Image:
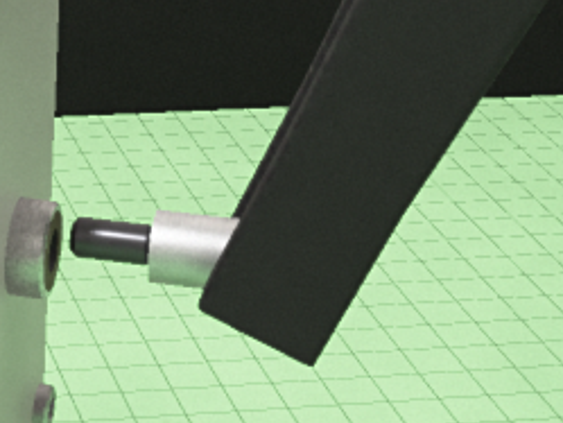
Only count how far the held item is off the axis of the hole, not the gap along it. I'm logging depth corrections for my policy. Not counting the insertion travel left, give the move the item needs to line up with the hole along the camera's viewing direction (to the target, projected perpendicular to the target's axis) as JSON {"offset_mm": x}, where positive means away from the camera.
{"offset_mm": -4.1}
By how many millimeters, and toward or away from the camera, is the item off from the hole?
4.1 mm away from the camera.
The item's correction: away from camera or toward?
Toward the camera.
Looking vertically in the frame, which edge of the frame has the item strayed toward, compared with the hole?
The top edge
